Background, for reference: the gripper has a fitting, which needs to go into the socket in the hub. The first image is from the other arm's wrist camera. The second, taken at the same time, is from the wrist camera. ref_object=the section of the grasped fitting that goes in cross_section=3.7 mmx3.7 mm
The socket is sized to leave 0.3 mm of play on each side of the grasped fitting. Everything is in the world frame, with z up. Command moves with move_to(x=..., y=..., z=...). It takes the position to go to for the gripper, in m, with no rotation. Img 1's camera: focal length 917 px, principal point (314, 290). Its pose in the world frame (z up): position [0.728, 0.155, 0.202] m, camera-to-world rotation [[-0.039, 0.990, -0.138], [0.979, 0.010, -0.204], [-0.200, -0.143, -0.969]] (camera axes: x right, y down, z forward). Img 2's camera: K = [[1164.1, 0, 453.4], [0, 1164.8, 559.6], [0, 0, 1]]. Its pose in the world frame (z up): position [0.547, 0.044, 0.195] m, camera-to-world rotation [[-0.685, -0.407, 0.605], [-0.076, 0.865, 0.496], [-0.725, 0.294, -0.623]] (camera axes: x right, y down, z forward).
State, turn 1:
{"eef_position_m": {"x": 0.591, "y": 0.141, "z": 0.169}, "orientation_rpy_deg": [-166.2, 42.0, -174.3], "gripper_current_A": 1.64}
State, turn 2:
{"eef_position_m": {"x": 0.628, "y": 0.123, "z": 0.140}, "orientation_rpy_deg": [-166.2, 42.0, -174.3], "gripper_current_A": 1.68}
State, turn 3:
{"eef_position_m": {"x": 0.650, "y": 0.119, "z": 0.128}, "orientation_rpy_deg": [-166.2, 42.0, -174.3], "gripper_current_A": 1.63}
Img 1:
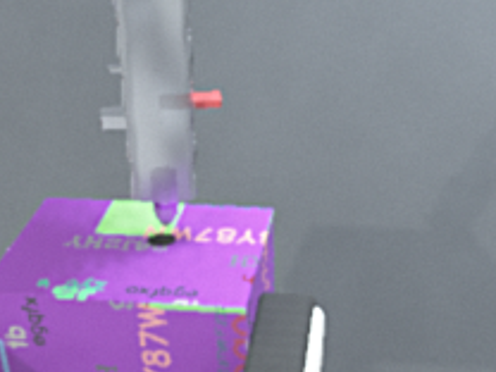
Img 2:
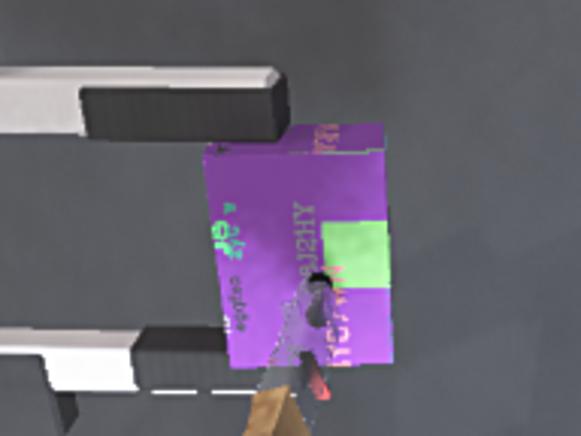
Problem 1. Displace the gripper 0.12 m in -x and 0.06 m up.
move_to(x=0.530, y=0.119, z=0.188)
